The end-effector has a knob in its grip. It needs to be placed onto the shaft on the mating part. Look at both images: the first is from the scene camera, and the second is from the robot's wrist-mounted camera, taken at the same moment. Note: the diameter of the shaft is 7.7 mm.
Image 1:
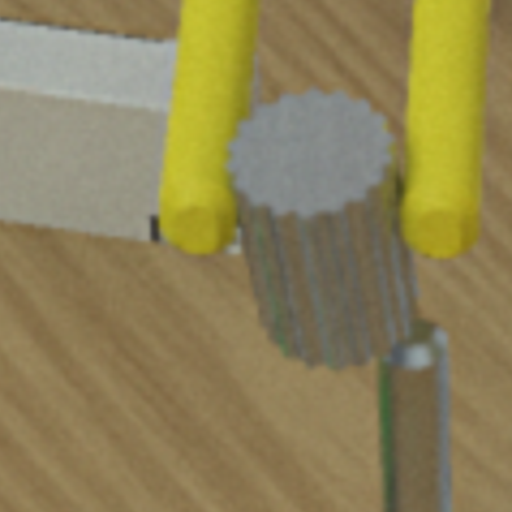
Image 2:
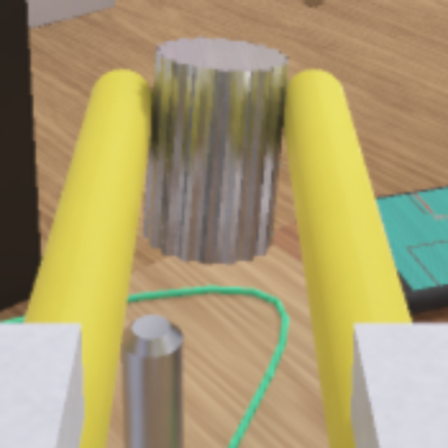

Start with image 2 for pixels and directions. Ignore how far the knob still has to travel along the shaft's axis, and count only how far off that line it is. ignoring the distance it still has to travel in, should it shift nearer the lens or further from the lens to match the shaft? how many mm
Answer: nearer the lens, 5.8 mm
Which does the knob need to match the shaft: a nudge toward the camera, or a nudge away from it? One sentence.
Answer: It needs a nudge toward the camera.
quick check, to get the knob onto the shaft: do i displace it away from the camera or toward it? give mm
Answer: toward the camera, 5.8 mm
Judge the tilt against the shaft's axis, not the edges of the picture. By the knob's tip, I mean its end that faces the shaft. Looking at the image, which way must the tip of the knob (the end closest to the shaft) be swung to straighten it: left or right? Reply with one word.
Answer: right
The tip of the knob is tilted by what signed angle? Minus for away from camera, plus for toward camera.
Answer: +7.9°
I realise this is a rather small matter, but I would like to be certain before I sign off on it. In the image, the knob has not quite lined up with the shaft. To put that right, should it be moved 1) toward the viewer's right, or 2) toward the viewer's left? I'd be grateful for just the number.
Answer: 2
